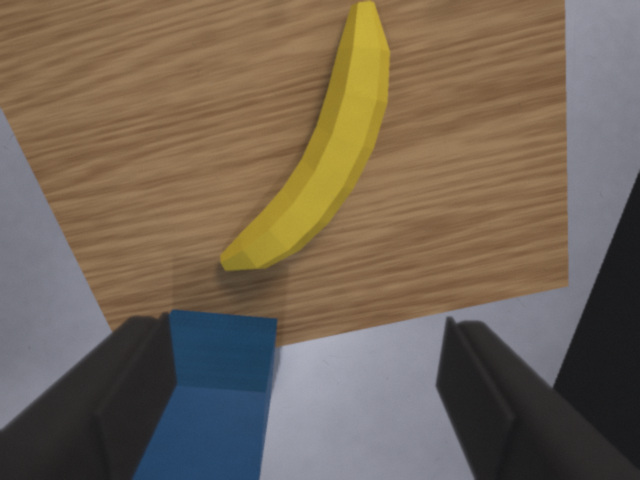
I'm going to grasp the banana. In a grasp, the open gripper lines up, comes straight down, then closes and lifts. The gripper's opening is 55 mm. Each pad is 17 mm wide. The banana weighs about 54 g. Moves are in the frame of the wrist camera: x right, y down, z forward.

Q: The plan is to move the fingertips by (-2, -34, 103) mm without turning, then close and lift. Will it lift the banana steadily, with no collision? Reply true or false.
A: false
